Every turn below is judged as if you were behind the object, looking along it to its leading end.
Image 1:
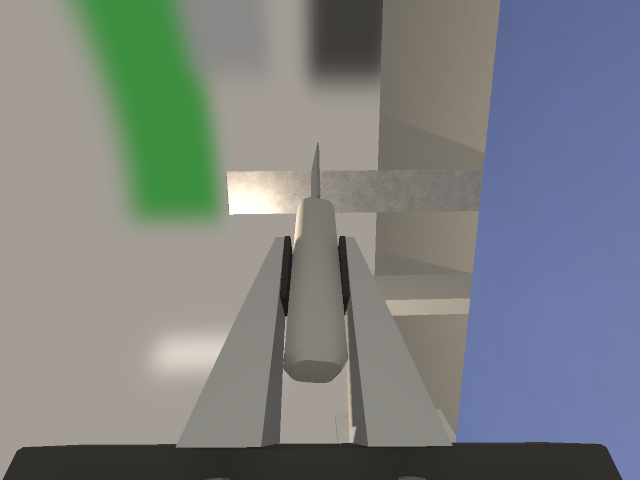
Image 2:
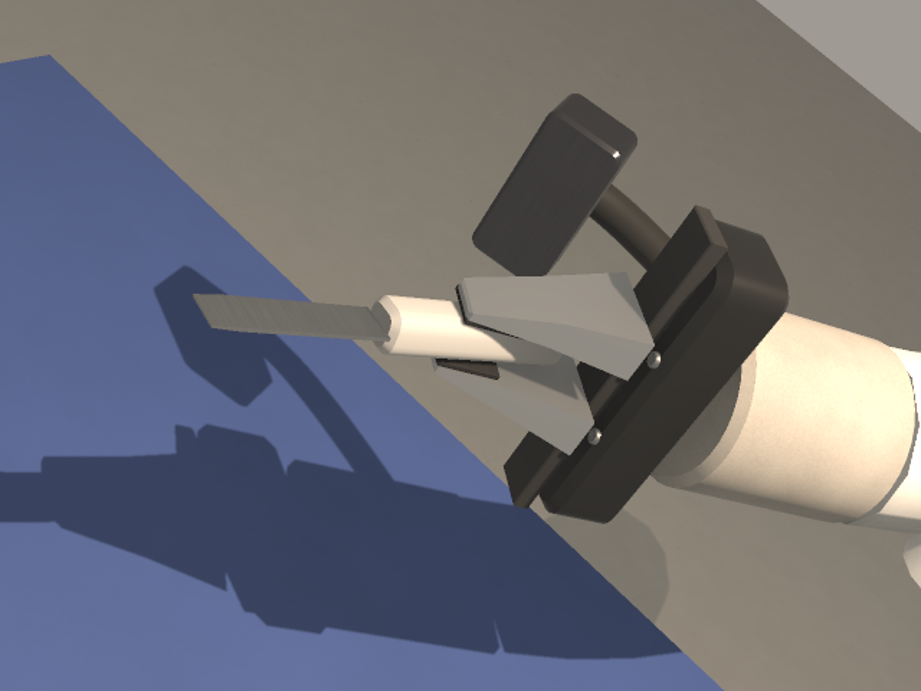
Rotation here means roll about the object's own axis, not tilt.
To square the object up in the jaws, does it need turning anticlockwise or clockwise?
anticlockwise
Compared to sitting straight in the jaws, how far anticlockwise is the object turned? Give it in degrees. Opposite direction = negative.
-11
